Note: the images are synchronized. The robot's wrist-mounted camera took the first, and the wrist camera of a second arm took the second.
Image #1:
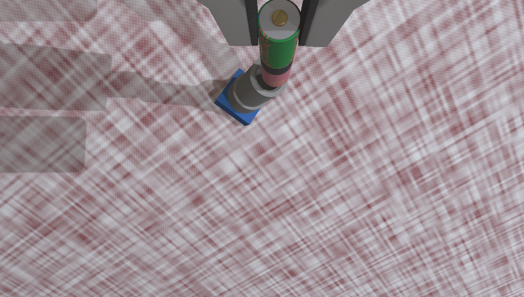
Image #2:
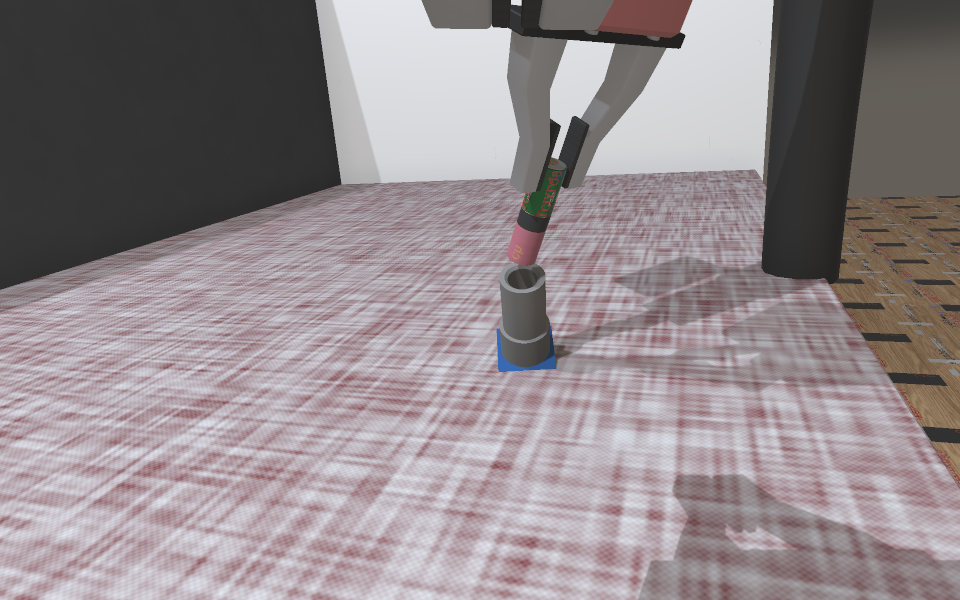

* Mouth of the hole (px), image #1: (269, 76)
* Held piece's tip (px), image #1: (275, 73)
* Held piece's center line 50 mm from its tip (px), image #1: (279, 19)
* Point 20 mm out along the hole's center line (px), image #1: (283, 65)
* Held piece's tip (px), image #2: (521, 257)
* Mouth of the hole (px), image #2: (522, 276)
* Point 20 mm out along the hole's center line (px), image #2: (521, 245)
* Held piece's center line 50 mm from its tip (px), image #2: (551, 162)
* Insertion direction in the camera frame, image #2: [0.08, 0.69, 0.72]
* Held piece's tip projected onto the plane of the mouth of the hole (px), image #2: (521, 274)
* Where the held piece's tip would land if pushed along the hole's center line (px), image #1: (268, 79)
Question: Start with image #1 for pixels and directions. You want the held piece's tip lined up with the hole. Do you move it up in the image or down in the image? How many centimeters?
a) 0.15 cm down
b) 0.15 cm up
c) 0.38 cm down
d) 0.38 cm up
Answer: b
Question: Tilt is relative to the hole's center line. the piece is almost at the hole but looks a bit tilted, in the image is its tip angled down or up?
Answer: its tip is angled down.
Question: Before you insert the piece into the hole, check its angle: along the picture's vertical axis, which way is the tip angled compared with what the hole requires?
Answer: Down
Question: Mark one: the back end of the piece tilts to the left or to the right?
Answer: left
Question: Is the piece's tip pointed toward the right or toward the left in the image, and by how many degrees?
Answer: Toward the right, 21°
